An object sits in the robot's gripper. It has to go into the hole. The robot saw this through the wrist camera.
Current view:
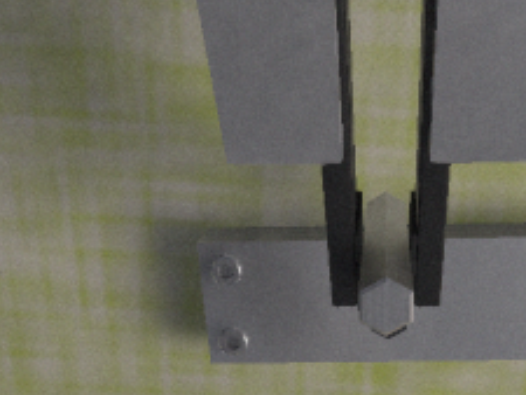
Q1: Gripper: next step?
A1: Move the object 23 mm farther from the camera. Then guide it straight in.

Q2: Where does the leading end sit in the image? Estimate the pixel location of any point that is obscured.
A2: [385, 212]

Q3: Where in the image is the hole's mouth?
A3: [388, 320]

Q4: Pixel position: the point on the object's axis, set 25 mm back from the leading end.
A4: [385, 250]

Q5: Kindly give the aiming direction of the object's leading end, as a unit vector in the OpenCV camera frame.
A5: [0.03, -0.40, 0.92]

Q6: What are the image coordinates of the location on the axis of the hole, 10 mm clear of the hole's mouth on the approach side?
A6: [388, 340]

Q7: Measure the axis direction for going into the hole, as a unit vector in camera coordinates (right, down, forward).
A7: [0.02, -0.40, 0.92]

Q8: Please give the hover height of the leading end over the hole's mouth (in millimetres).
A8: 2

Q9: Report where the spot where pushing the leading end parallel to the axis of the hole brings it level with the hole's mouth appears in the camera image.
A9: [385, 210]

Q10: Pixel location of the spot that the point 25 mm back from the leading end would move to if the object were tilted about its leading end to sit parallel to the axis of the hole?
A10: [386, 251]
